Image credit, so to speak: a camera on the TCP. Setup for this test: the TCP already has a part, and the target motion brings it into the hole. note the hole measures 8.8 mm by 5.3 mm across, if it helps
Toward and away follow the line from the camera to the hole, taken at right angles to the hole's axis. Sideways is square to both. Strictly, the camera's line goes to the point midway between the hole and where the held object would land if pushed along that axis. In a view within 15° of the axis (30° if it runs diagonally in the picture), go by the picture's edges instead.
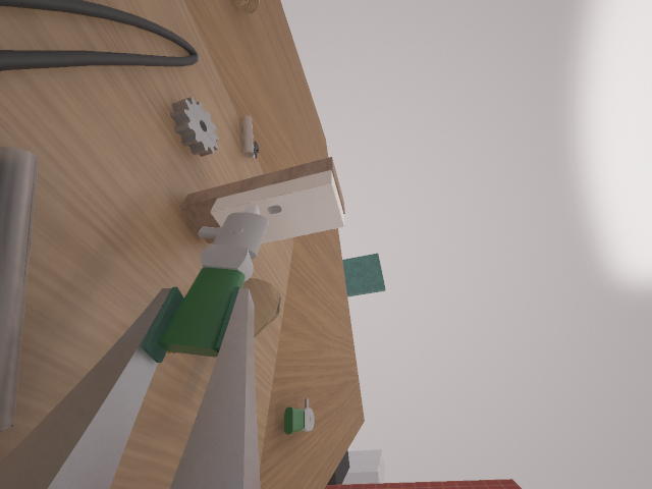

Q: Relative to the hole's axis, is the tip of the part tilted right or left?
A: right
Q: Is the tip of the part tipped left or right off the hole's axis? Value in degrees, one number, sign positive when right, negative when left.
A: +4
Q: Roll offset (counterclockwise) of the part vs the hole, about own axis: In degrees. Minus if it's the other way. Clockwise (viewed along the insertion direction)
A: -15
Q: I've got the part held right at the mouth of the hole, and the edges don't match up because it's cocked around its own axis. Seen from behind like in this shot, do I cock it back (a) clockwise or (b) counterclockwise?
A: b
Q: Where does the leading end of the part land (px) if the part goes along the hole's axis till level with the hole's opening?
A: (258, 193)
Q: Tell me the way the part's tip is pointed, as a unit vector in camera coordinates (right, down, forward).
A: [0.11, -0.73, 0.67]
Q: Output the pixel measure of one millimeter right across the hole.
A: 1.8
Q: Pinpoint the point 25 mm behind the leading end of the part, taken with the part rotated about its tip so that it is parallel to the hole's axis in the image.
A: (243, 238)
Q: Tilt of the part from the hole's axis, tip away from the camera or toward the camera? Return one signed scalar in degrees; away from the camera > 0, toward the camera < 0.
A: -7
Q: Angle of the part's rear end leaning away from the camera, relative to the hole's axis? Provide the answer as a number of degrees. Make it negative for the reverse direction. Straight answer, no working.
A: +7
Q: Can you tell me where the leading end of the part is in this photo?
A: (254, 206)
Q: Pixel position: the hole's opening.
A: (274, 209)
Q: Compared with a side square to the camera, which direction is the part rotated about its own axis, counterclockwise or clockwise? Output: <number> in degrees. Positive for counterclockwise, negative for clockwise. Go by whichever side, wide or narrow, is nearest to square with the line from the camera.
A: +29
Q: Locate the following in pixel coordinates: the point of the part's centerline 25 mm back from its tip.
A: (238, 241)
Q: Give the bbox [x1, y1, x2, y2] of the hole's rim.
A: [267, 205, 281, 214]
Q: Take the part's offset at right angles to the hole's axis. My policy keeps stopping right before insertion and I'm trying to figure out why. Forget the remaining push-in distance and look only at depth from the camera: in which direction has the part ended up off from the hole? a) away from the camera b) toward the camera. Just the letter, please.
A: b
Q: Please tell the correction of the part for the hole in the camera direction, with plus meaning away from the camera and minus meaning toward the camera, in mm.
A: +7.3 mm
